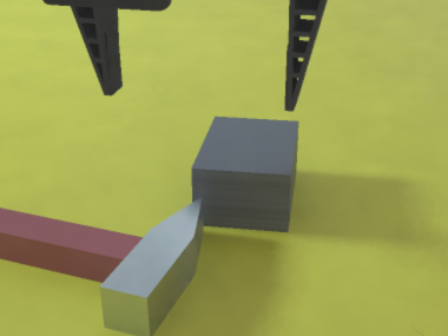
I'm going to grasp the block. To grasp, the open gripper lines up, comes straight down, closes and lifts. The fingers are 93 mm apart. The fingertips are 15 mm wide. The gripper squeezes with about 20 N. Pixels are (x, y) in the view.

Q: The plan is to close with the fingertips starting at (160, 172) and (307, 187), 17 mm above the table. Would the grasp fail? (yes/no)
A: no
